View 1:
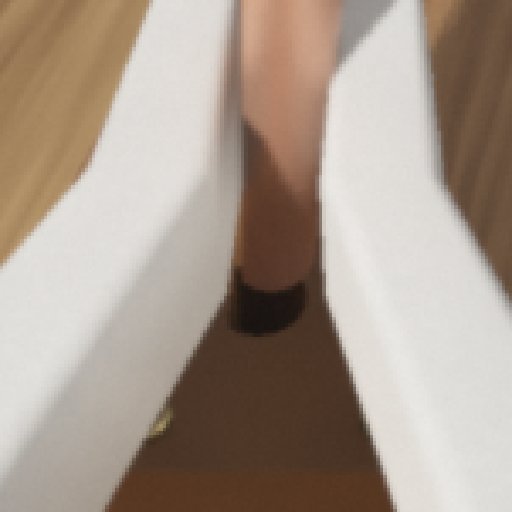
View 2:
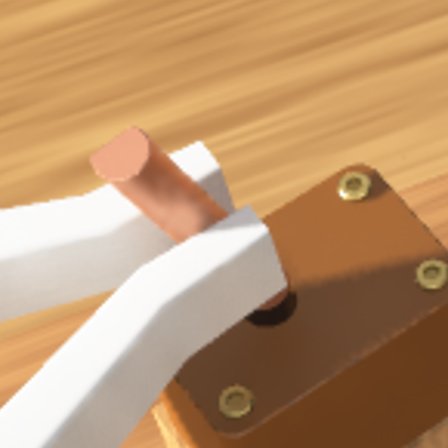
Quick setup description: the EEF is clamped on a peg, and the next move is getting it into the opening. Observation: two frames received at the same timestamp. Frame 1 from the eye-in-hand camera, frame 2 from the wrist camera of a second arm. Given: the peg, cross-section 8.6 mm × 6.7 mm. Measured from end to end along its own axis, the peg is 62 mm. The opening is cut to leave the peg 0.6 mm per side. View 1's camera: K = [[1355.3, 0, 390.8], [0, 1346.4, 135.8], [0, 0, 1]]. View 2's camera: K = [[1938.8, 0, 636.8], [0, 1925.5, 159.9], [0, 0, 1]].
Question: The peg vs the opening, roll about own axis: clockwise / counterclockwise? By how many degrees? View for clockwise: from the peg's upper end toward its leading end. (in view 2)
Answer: 2° clockwise
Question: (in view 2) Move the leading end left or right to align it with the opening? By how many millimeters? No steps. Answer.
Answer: 0.2 mm left
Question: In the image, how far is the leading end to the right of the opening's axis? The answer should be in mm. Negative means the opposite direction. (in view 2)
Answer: +0.2
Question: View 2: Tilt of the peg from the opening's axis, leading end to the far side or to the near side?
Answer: Far side
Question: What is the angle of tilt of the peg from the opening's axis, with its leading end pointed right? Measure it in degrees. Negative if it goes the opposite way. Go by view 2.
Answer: +13
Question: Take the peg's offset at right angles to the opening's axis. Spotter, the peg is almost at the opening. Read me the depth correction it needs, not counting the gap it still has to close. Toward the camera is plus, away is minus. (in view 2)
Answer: -1.6 mm
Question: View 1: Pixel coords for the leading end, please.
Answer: (271, 251)
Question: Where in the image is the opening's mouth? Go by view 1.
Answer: (260, 297)
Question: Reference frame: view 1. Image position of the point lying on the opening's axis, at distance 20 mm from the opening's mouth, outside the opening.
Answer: (247, 169)
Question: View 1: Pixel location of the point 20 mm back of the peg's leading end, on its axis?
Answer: (275, 161)
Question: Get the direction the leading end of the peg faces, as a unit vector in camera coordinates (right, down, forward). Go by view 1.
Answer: [-0.10, 0.47, 0.88]
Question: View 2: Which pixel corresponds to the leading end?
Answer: (265, 285)
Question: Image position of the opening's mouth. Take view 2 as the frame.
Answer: (268, 302)
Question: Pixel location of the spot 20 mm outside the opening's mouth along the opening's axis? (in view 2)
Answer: (250, 240)
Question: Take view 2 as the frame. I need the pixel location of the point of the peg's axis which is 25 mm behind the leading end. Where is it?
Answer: (213, 238)
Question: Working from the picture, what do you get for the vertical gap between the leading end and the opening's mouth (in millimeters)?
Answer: 8.0
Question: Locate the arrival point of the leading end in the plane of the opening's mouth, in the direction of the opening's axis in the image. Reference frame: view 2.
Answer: (272, 309)
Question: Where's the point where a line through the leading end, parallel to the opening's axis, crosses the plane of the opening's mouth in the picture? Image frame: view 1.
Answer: (275, 300)
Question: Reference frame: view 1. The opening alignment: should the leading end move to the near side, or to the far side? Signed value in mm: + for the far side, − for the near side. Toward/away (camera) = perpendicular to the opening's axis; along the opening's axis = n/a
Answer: +0.5
